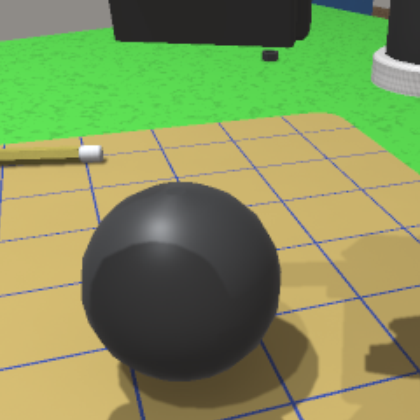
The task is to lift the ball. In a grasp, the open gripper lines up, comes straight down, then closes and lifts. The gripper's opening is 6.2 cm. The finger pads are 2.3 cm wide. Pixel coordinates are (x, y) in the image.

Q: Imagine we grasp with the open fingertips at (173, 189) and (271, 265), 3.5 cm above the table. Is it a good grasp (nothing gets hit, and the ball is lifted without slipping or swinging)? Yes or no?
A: No
